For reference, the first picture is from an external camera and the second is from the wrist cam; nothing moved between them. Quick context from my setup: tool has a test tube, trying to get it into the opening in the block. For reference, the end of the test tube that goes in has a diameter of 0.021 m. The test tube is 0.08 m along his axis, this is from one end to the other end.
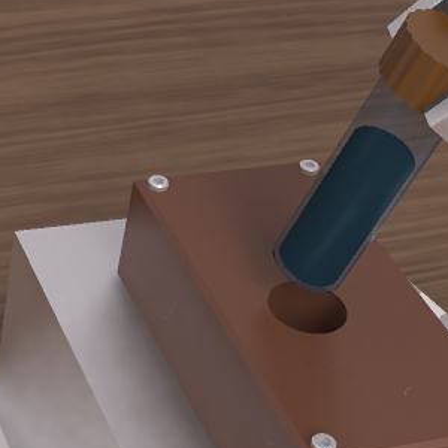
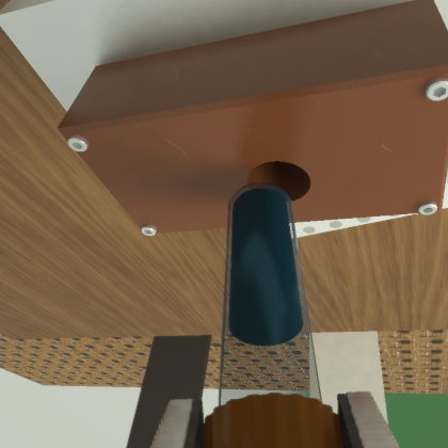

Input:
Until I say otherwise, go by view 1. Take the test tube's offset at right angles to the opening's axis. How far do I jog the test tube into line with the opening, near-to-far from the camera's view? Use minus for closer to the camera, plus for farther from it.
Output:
-5 mm

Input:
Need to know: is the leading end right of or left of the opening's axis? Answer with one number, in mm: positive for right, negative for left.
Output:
-3

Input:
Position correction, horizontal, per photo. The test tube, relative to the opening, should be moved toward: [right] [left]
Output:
Right

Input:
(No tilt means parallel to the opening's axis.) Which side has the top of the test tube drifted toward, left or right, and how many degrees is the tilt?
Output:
Right, 15°

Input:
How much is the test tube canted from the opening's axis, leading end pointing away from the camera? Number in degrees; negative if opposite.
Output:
1

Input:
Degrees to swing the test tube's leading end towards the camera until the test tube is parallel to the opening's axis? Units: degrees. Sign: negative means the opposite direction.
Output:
1
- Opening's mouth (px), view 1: (307, 306)
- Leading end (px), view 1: (306, 266)
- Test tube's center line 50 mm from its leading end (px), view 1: (395, 132)
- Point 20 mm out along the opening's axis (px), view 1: (323, 249)
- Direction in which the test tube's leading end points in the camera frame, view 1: [-0.35, 0.72, 0.60]
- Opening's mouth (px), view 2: (278, 183)
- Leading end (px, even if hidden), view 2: (259, 206)
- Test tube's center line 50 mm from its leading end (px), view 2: (267, 348)
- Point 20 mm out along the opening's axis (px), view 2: (275, 232)
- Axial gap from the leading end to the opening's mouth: 10 mm
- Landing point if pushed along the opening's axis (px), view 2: (262, 184)
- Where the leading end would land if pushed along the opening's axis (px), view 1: (299, 293)
